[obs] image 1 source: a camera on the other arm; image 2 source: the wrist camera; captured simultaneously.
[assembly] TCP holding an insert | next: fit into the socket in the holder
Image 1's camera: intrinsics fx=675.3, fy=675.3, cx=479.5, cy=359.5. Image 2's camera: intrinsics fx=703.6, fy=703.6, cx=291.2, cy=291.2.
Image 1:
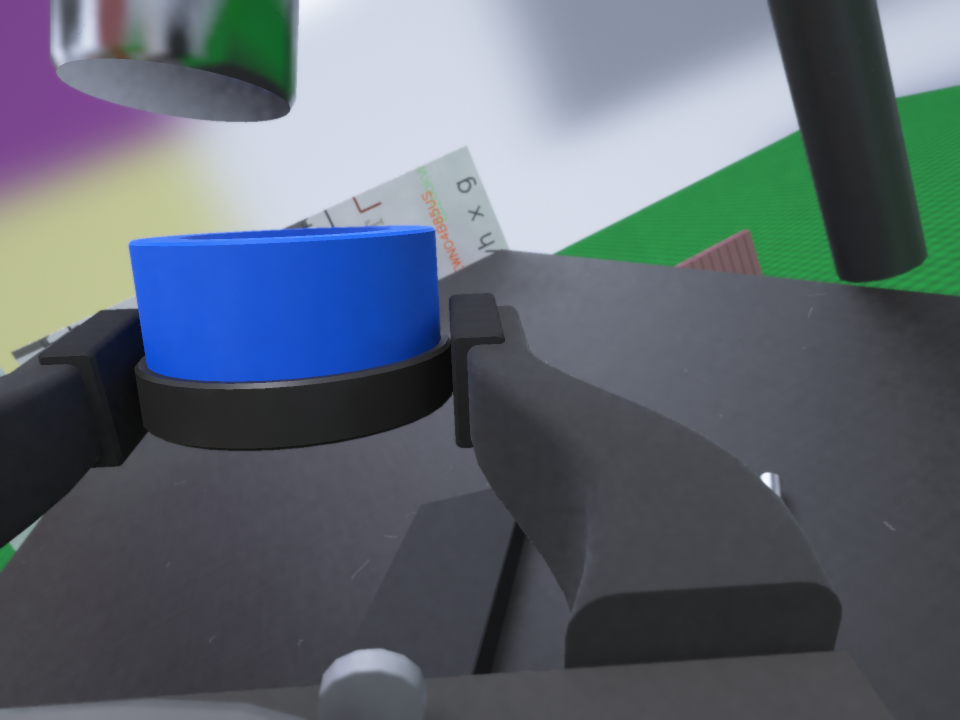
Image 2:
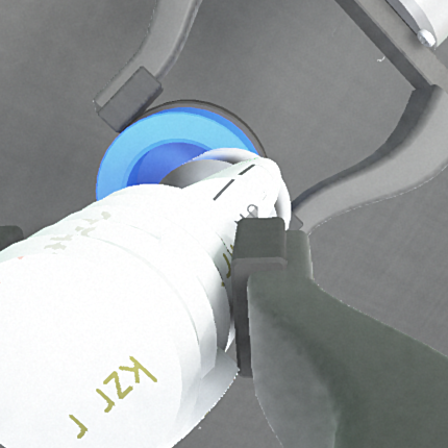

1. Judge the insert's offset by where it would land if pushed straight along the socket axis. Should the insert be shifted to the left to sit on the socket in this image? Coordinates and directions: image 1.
No
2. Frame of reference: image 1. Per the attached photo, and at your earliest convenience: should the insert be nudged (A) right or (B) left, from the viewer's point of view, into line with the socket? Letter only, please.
A
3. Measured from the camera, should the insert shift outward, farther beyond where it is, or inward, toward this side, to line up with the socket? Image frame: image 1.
Outward
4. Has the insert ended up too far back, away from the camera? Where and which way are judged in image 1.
No
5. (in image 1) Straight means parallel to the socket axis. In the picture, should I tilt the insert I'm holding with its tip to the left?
No
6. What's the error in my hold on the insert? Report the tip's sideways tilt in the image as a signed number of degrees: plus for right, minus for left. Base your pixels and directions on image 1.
-8°
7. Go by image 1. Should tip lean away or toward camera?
away
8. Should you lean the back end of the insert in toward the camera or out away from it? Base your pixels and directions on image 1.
toward
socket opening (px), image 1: [289, 232]
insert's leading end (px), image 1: [180, 95]
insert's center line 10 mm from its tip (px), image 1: [182, 5]
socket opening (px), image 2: [180, 198]
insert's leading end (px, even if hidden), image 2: [232, 207]
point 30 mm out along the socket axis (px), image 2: [160, 227]
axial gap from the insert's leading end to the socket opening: 16.6 mm
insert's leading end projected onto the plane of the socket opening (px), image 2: [236, 193]
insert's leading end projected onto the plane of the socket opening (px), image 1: [199, 239]
